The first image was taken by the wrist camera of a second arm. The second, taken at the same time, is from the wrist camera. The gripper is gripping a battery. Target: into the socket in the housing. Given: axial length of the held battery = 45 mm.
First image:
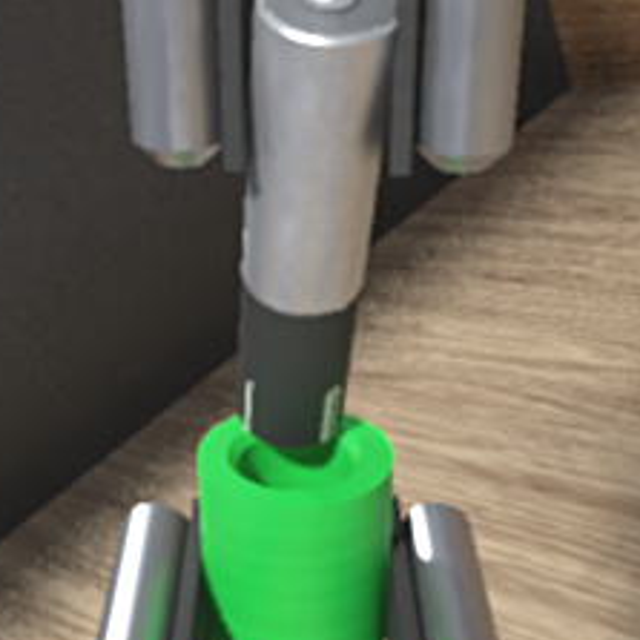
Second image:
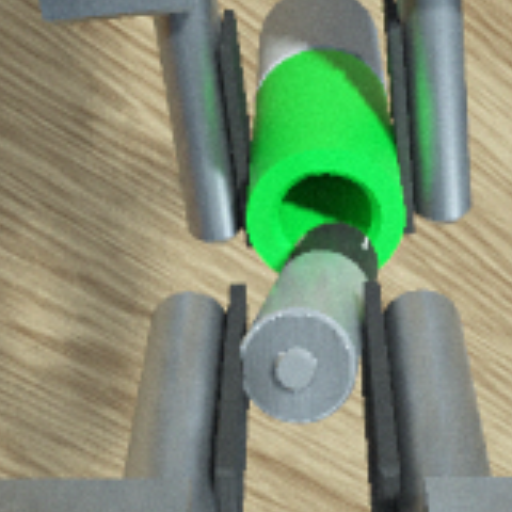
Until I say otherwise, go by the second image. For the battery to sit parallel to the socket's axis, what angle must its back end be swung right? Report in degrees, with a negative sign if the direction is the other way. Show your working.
Tip at [334, 264]
30 mm back along its center line: [311, 327]
If it were straight, that would be at [342, 417]
The difference has a component of 26.6 px left
At about 10.21 px/mm, that's 26.6 / 10.21 = 2.6 mm
Its back end leans asin(2.6 / 30) = 5° that way, so its tip points right
=> 5
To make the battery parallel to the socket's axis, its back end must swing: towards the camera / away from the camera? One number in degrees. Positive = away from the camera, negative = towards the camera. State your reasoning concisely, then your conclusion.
If it were straight, the battery would be seen about 30° from end-on
It's seen about 12° from end-on
Its back end leans 30 - 12 = 18° towards the camera, so its tip points away from the camera
=> 18
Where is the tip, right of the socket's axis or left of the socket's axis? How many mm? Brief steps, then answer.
Tip at [334, 264], socket at [325, 219]
Gap along the axis ≈ 1.7 mm
Pushed straight in, it lands at [334, 257]
Its miss has a component of 7.0 px right
Scale that way ≈ 8.41 px/mm
Offset = 7.0 / 8.41 = 0.8 mm
=> Right, 0.8 mm
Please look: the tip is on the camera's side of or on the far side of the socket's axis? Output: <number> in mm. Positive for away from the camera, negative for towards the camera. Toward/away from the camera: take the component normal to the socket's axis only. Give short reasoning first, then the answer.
The second image: tip at [334, 264], socket at [325, 219]
The first image: tip at [289, 410], socket at [295, 453]
Let g be the gap along the axis, d the offset away from the second image's camera, and s the offset to the right in the second image
s ≈ 0.8 mm
In the second image it looks 5.4 mm out along the axis: 0.47 g + 0.88 d = 5.4
In the first image it looks 4.2 mm out along the axis: 0.86 g + 0.52 d + 0.03 s = 4.2
Solving: g = 1.7 mm, d = 5.2 mm
=> 5.2
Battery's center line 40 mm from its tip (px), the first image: [324, 49]
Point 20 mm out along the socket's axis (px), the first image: [294, 256]
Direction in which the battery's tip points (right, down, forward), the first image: [-0.06, 0.67, 0.74]
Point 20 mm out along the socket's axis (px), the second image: [329, 310]
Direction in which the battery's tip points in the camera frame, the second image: [0.13, -0.15, 0.98]
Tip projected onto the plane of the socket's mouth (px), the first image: [289, 425]
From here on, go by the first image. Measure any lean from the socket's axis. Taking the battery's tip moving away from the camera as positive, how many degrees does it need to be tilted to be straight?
-19°
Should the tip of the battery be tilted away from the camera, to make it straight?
No
